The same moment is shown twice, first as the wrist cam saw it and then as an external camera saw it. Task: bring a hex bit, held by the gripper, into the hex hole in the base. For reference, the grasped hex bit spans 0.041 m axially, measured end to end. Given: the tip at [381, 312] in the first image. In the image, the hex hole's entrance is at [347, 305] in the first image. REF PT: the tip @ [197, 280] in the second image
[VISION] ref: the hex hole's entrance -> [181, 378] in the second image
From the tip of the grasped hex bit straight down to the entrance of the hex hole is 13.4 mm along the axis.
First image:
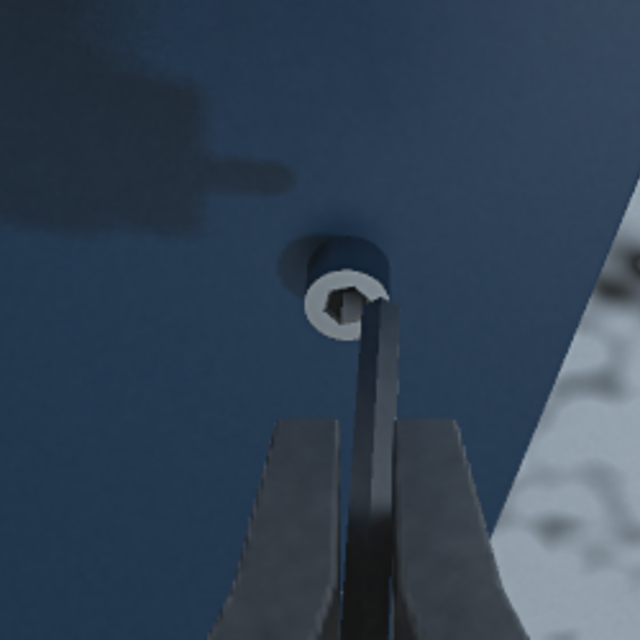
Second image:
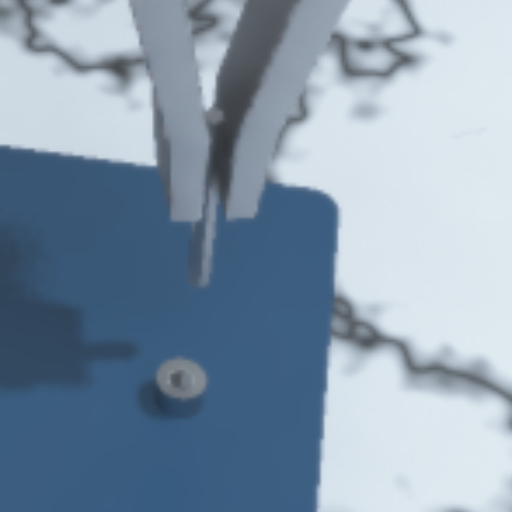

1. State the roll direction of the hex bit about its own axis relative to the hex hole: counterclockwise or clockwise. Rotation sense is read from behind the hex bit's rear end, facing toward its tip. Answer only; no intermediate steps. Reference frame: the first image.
Counterclockwise

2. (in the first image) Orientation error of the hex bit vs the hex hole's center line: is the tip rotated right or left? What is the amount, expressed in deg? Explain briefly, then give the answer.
Tip at [381, 312]
30 mm back along its center line: [367, 586]
If it were straight, that would be at [375, 583]
The difference has a component of 8.0 px left
At about 14.17 px/mm, that's 8.0 / 14.17 = 0.6 mm
Its rear end leans asin(0.6 / 30) = 1° that way, so its tip points right
Answer: 1° right

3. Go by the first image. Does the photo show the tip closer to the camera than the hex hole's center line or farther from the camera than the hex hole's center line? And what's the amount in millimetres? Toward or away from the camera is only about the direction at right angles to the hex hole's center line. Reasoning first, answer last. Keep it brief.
The first image: tip at [381, 312], hex hole at [347, 305]
The second image: tip at [197, 280], hex hole at [181, 378]
Let g be the gap along the axis, d the offset away from the first image's camera, and s the offset to the right in the first image
s ≈ 3.1 mm
In the first image it looks 0.4 mm out along the axis: 0.61 g + 0.79 d - 0.01 s = 0.4
In the second image it looks 16.4 mm out along the axis: 0.61 g - 0.77 d + 0.19 s = 16.4
Solving: g = 13.5 mm, d = -9.9 mm
Answer: 9.9 mm closer
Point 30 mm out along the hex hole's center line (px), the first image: [335, 542]
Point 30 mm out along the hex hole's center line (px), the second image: [195, 262]
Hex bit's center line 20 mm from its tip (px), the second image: [205, 201]
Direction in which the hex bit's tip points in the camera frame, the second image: [0.03, 0.74, 0.67]
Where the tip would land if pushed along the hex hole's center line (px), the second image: [191, 330]
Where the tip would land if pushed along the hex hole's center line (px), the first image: [383, 221]

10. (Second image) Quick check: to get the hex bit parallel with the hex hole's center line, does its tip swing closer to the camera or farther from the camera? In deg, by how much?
1° closer

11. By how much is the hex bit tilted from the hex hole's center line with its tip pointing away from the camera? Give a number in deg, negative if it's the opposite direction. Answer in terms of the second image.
1
